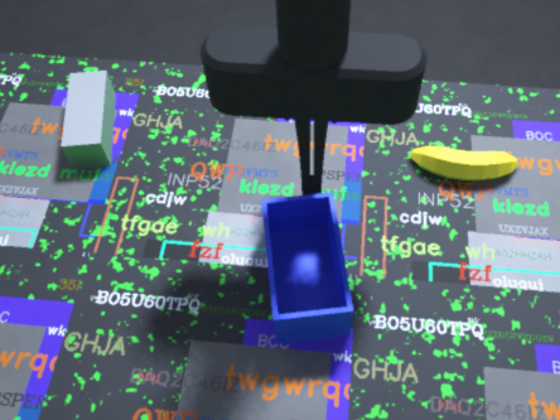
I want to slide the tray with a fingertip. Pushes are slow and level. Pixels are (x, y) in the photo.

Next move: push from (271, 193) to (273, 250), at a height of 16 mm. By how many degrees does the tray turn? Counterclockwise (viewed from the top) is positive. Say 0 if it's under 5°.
11

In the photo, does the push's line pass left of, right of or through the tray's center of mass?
Left of it

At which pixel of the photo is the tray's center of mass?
(305, 269)

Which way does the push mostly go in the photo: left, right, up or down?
down
